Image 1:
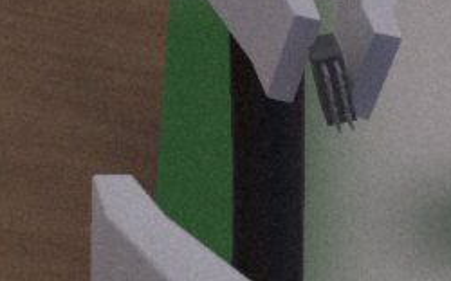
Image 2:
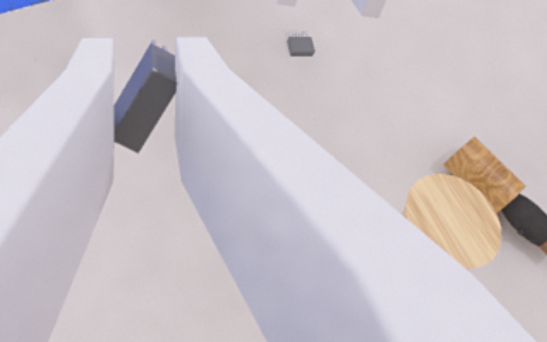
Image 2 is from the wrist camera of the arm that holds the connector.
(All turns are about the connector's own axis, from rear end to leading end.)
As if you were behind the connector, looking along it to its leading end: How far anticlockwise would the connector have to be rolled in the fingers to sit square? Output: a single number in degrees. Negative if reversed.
29

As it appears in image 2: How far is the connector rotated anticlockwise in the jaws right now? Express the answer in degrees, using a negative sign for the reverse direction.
-29

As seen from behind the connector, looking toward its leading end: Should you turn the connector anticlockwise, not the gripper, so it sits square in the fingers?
yes
